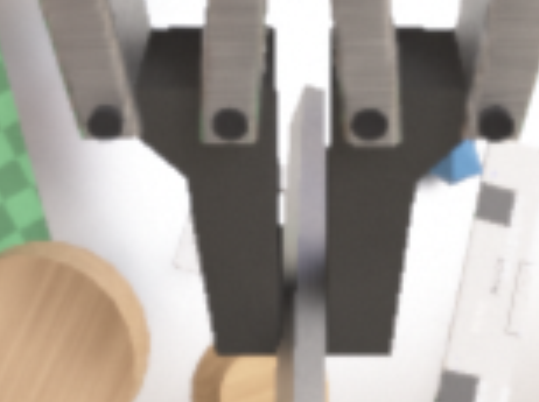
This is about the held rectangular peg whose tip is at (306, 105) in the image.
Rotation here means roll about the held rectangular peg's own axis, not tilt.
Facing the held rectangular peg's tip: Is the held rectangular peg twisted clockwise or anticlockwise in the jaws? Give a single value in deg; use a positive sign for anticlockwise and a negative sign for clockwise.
18
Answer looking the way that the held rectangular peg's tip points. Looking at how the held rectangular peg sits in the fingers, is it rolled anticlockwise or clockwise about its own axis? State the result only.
Clockwise
